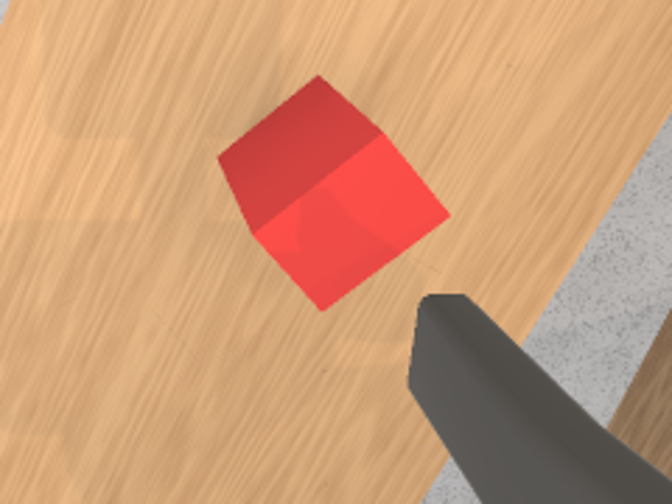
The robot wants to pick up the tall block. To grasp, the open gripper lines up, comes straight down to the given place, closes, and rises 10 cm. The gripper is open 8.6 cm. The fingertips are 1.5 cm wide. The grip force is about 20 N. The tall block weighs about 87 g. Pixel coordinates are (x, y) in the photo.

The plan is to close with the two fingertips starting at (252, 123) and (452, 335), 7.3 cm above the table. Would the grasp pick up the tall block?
No.
